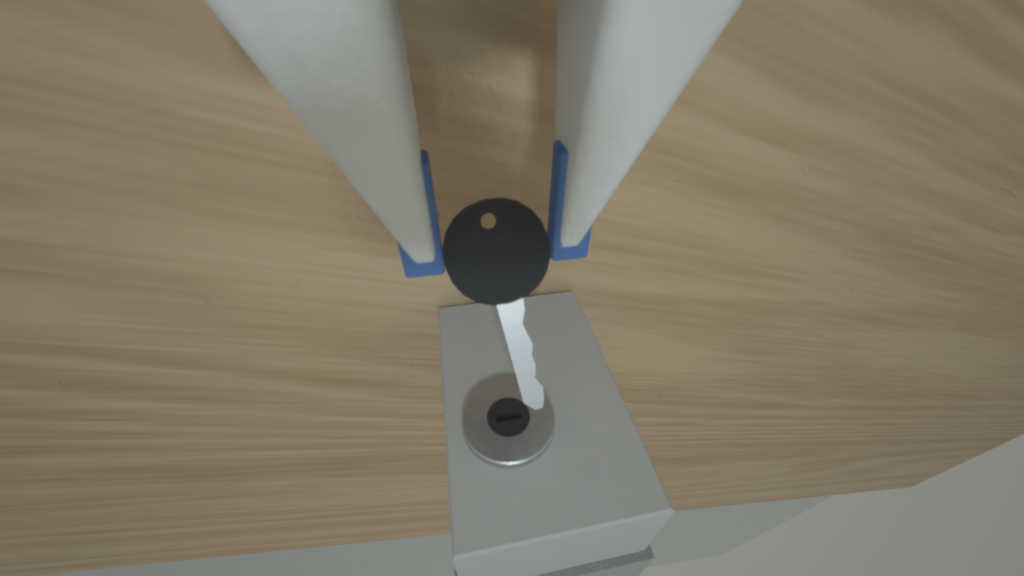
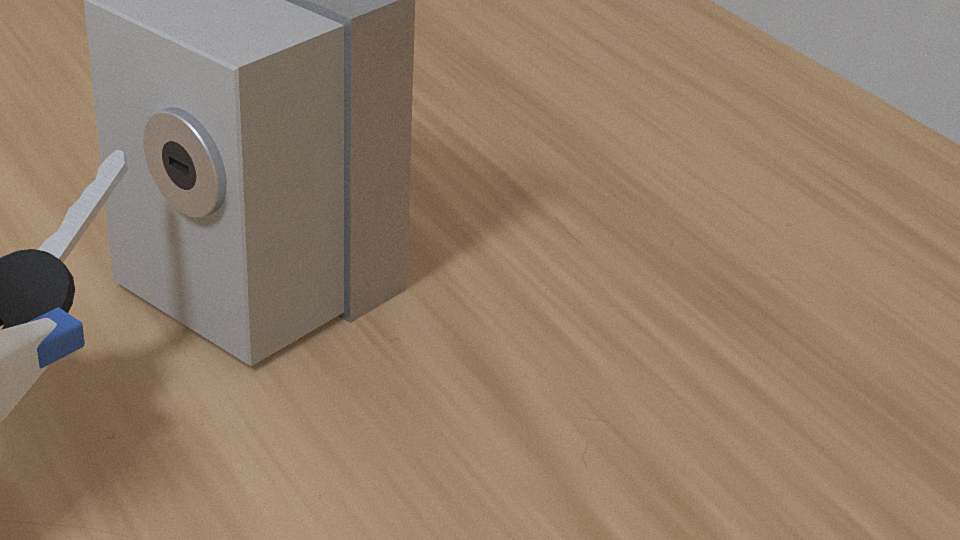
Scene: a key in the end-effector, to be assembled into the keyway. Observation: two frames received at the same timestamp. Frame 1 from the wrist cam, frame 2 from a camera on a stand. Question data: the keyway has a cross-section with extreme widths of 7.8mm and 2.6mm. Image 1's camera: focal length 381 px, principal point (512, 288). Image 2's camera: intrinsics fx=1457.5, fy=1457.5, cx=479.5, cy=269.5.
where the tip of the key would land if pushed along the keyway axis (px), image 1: (536, 427)
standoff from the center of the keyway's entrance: 11.5 mm
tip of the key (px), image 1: (538, 406)
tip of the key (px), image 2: (121, 153)
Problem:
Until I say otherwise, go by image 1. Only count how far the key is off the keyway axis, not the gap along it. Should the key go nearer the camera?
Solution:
No
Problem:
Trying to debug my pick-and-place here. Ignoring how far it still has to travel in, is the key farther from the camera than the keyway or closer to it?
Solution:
Closer
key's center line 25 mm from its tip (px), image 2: (66, 233)
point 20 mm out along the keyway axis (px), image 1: (508, 378)
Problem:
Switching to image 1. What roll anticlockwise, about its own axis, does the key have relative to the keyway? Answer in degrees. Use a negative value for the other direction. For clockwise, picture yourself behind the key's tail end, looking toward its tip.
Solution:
0
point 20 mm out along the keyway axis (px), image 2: (115, 193)
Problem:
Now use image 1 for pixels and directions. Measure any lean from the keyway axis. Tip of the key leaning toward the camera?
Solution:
Yes
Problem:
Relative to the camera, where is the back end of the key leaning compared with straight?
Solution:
Away from the camera
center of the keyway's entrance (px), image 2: (178, 165)
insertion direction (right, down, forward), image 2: [0.65, -0.39, 0.65]
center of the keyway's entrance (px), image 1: (508, 416)
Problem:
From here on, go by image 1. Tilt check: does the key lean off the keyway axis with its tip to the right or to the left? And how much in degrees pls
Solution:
16° right
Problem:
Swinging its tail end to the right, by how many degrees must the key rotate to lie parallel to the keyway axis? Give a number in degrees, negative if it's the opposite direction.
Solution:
+16
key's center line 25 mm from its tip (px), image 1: (516, 325)
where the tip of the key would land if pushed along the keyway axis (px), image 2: (158, 137)
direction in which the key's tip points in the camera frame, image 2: [0.45, -0.81, 0.37]
